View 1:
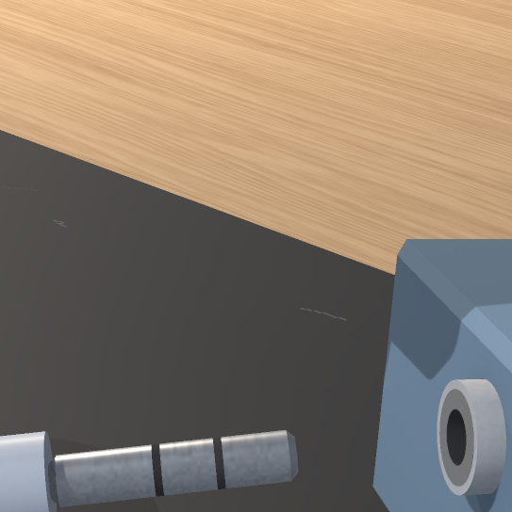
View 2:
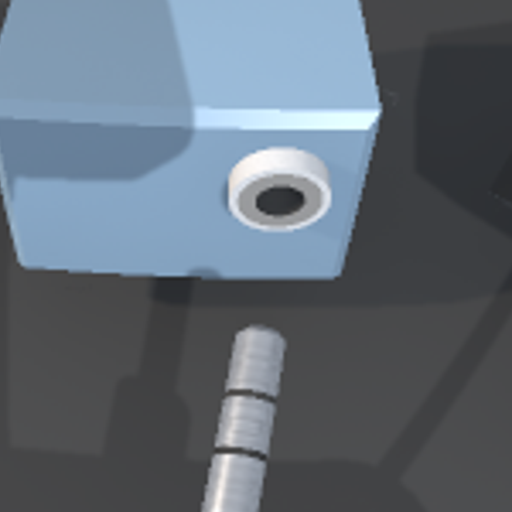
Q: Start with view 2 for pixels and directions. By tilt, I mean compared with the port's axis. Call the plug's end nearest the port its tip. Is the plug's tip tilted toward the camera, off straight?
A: Yes.

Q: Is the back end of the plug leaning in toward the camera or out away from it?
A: away

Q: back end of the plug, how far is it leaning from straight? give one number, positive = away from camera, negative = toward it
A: +8°

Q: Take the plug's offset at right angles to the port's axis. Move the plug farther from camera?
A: No

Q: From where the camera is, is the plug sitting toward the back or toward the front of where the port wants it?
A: back

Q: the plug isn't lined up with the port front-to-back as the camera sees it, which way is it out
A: back, away from the camera

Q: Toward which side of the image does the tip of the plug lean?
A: Right

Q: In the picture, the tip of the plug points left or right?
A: right

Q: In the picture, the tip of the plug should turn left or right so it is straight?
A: left

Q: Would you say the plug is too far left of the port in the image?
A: Yes

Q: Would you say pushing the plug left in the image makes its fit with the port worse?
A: Yes

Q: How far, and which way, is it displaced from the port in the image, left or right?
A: 3.2 mm left
